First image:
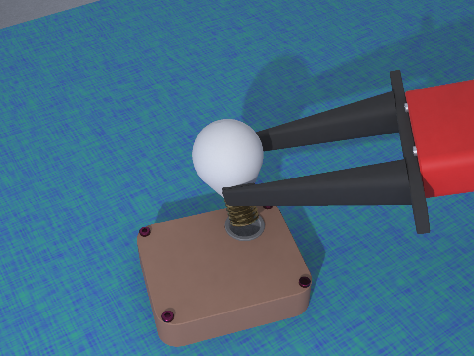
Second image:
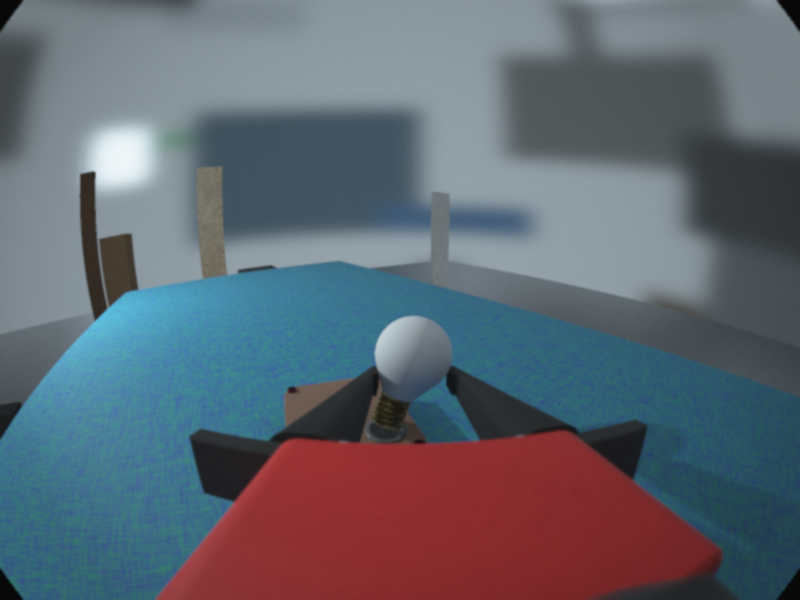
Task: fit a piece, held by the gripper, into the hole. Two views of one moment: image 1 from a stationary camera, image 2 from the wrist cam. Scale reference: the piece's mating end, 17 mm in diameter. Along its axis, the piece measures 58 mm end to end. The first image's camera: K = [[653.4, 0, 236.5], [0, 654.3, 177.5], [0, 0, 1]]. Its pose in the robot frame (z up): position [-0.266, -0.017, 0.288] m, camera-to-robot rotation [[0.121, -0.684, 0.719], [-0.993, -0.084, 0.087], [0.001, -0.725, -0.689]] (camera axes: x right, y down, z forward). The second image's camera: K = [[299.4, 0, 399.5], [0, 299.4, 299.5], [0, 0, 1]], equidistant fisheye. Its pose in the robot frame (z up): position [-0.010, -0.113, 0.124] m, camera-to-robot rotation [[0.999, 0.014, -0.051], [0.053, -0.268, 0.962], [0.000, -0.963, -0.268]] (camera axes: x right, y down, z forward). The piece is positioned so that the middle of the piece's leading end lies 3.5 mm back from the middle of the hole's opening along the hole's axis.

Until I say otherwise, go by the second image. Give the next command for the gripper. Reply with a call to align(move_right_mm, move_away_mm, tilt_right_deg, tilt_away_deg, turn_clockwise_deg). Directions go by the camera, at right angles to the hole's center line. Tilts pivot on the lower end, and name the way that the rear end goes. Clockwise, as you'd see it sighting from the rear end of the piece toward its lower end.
align(0.2, 0.0, -22, -15, 0)
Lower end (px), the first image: (244, 220)
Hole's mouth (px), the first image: (244, 224)
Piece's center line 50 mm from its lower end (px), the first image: (222, 135)
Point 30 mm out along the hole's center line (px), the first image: (245, 185)
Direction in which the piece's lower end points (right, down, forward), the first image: [0.23, 0.91, 0.35]
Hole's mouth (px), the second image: (386, 428)
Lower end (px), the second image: (385, 422)
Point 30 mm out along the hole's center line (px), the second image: (385, 379)
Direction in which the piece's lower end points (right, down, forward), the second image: [-0.36, 0.93, -0.01]
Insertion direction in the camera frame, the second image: [0.00, 0.96, 0.27]
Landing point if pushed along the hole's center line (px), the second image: (386, 428)
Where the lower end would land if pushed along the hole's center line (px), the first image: (244, 224)
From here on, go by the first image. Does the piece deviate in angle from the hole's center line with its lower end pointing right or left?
Right
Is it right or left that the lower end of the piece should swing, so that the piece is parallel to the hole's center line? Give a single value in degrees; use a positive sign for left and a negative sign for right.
14
